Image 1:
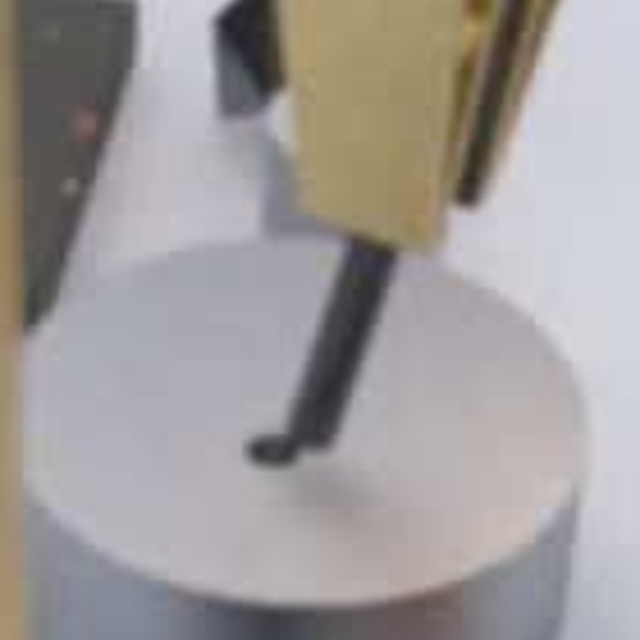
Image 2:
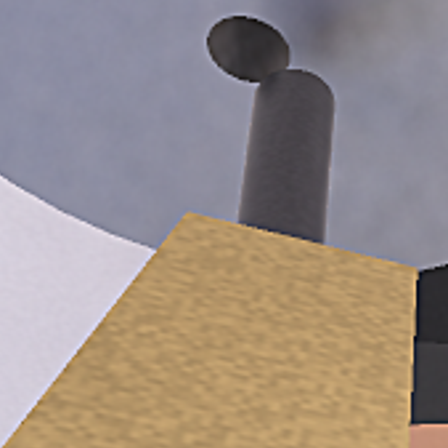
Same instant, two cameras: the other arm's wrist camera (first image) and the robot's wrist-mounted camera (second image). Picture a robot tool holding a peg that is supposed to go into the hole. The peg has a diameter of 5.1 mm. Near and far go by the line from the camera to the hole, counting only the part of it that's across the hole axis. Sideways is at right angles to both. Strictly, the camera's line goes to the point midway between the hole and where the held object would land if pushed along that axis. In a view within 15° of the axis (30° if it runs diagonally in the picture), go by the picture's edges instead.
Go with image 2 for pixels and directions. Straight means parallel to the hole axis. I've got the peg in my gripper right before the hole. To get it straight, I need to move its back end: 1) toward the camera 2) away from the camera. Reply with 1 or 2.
2
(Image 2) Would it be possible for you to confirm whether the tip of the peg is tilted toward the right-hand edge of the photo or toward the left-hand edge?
It is tilted toward the left-hand edge.
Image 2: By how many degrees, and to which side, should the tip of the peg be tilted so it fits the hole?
7° to the right
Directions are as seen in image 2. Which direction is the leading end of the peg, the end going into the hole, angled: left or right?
left
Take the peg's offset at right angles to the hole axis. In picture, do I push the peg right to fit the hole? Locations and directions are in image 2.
No
